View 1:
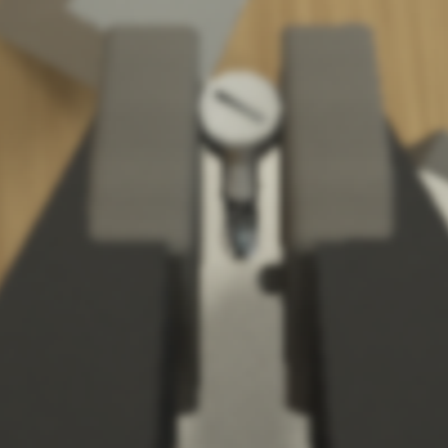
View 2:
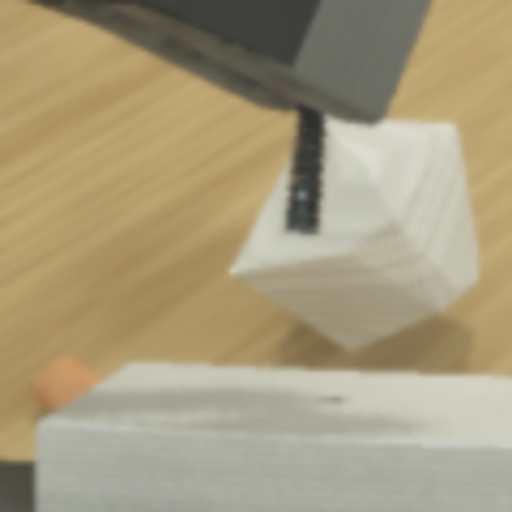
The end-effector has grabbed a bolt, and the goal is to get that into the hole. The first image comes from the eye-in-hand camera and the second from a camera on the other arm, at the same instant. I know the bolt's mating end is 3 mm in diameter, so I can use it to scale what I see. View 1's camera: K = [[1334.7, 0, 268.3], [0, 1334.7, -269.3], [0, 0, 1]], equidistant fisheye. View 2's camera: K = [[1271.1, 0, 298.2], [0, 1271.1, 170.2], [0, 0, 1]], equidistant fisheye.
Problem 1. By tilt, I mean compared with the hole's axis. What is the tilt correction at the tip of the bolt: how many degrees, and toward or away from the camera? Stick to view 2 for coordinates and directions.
6° toward the camera

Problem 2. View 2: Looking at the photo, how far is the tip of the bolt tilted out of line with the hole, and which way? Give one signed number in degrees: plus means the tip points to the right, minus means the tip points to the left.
-3°

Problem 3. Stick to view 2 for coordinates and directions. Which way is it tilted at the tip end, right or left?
left

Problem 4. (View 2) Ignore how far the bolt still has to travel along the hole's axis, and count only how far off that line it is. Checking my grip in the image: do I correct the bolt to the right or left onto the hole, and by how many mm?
Right, 2.2 mm

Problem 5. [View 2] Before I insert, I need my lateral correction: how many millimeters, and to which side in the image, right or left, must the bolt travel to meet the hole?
2.2 mm, right
